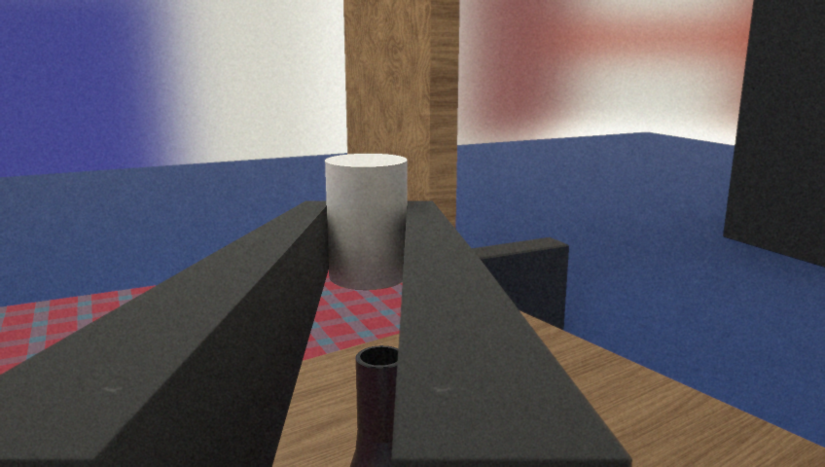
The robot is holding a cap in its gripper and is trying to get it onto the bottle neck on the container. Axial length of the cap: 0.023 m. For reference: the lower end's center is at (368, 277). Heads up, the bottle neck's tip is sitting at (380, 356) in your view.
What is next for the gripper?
Move the cap 2 mm to the right and 3 mm away from the viewer. Then push it straight on.
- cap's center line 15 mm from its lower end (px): (366, 202)
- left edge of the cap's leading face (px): (329, 277)
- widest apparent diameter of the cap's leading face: 78 px
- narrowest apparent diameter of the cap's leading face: 26 px
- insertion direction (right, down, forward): [0.00, 0.96, 0.27]
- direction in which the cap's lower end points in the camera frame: [0.00, 0.96, 0.27]
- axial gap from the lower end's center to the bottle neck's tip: 19 mm
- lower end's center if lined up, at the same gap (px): (379, 271)
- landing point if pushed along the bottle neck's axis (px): (369, 362)
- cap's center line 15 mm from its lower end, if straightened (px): (366, 202)
